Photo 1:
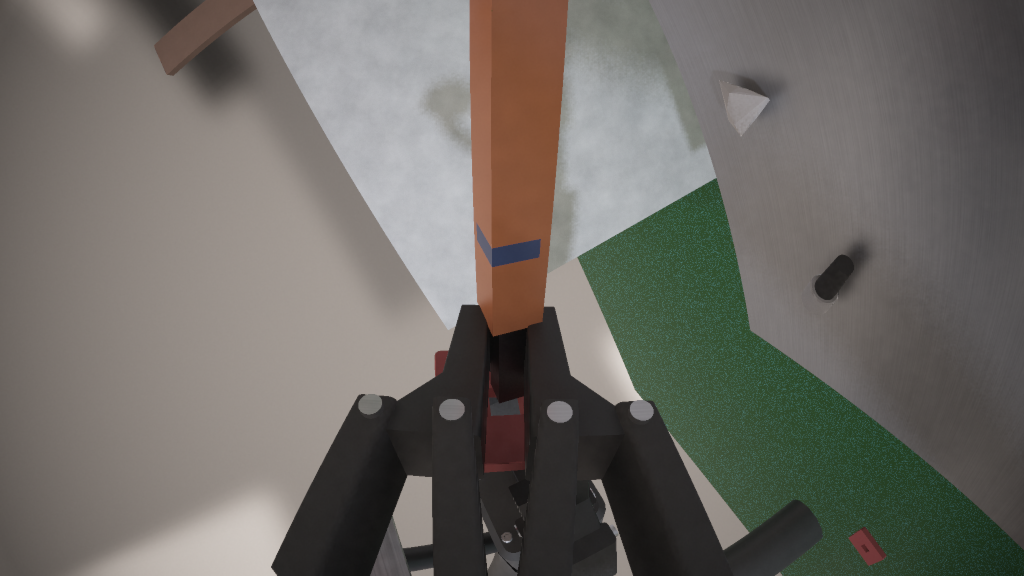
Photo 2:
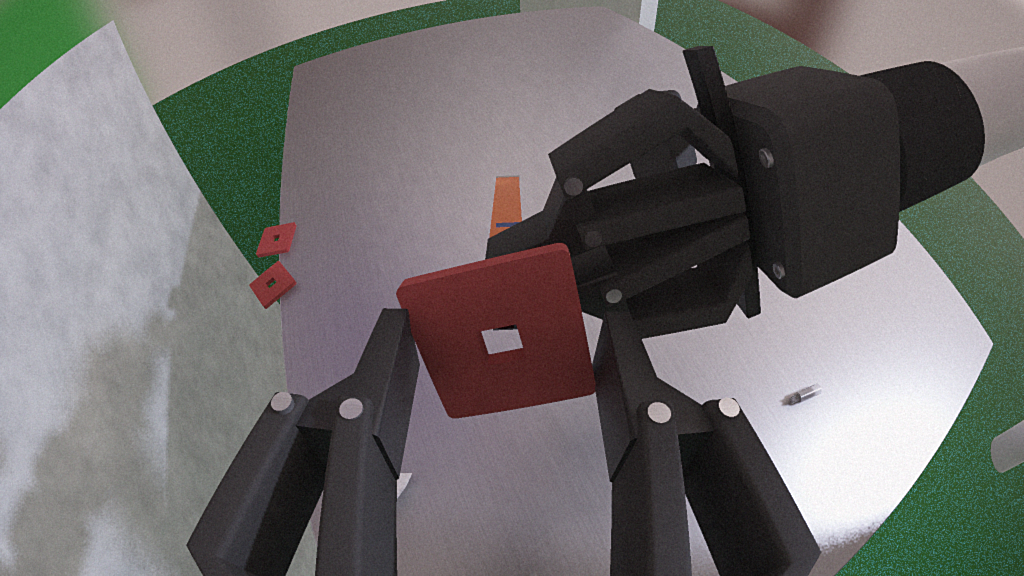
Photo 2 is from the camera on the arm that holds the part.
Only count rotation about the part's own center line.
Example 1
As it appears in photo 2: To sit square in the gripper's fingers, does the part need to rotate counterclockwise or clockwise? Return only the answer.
clockwise
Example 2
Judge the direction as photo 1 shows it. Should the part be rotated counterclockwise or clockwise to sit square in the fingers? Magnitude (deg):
counterclockwise, 15.5 deg
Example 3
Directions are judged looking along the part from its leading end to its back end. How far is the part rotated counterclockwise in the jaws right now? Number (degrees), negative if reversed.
-15.5
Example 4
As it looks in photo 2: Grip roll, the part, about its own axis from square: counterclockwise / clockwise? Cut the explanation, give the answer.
counterclockwise
